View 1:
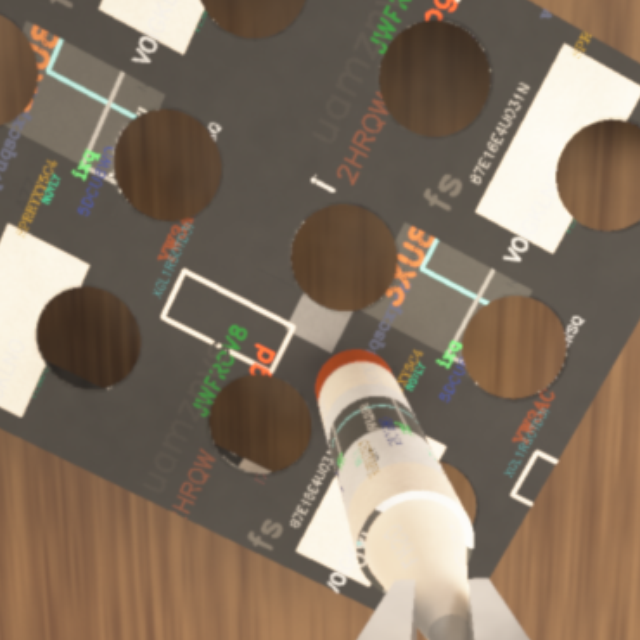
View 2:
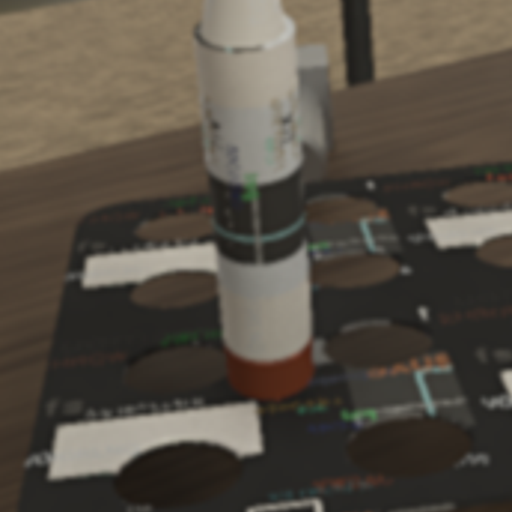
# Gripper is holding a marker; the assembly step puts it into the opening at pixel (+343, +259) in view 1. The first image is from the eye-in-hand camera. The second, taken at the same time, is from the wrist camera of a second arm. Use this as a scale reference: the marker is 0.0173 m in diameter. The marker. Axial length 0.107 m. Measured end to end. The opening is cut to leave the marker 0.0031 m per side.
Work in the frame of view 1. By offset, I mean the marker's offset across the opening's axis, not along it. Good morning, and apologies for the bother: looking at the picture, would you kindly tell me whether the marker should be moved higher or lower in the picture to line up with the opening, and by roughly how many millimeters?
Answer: Higher, by 27.6 mm
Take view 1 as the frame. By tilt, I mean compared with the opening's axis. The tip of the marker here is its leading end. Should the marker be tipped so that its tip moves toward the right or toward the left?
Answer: Its tip should move toward the right.
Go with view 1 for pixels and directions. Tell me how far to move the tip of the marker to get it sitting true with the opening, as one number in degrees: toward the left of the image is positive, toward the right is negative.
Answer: -11°
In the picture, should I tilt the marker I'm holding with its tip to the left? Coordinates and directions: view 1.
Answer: No
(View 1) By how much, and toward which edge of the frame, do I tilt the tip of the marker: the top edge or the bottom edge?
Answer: 5° toward the bottom edge
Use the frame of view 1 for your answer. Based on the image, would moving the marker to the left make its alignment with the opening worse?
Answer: No
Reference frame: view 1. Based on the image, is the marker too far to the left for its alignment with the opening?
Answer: No
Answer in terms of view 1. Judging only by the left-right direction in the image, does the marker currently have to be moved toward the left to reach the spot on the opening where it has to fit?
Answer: Yes
